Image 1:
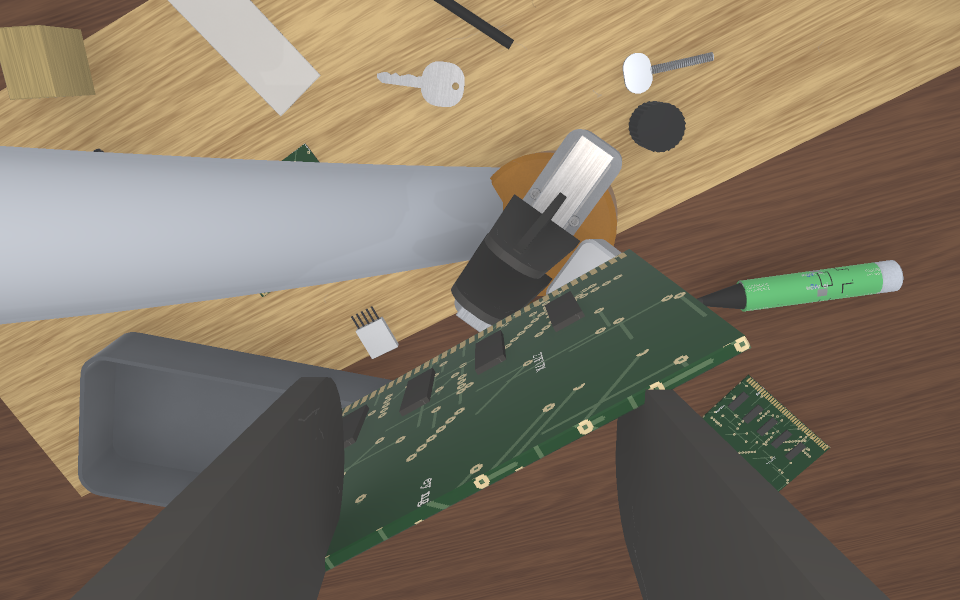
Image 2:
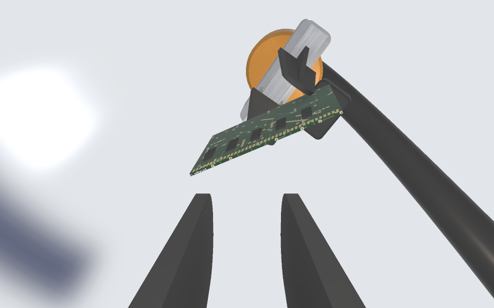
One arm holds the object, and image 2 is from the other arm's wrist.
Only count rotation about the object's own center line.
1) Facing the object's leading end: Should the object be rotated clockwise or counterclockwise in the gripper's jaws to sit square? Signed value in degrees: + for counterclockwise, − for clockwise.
30
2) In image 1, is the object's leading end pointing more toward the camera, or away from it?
Away
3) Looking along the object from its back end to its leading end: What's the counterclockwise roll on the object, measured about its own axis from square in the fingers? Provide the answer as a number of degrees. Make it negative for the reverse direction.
30
